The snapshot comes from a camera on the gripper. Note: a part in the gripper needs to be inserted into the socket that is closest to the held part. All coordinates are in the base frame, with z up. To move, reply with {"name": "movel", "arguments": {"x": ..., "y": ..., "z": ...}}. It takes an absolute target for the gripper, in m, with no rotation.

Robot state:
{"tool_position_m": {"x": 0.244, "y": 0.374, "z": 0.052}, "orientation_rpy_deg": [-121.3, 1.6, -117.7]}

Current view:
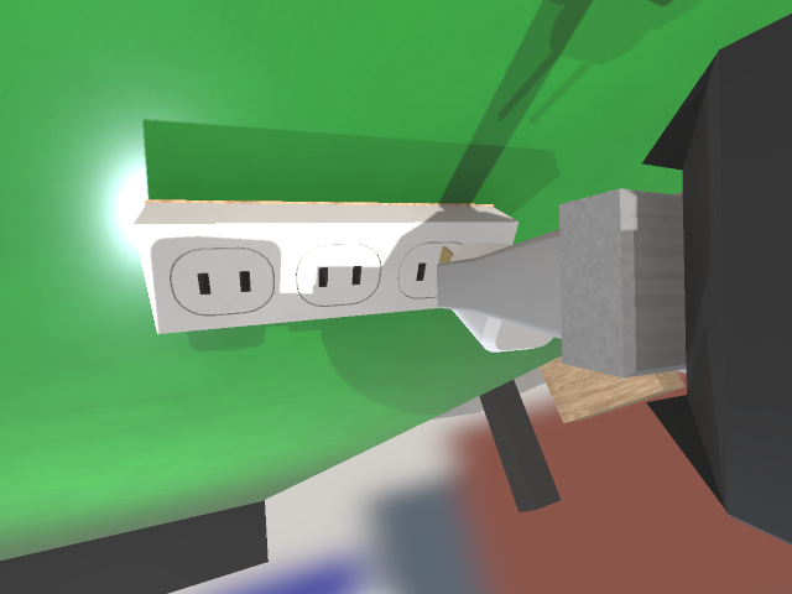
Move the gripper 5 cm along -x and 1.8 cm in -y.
{"name": "movel", "arguments": {"x": 0.194, "y": 0.356, "z": 0.052}}

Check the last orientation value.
[-121.3, 1.6, -117.7]
